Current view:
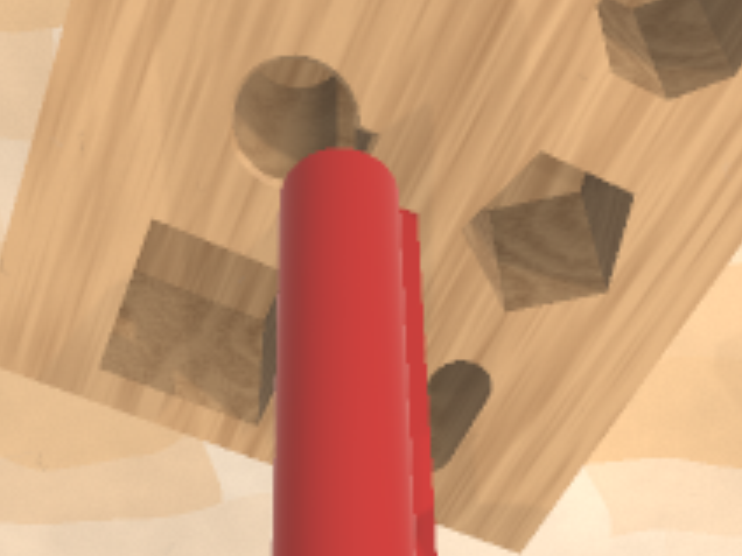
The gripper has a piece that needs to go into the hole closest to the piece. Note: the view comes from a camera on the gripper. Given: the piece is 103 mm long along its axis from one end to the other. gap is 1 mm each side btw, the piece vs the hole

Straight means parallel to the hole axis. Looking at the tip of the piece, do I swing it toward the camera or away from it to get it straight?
Away
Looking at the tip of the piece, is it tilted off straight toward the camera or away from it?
Toward
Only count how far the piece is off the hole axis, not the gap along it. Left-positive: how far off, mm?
-7.8 mm
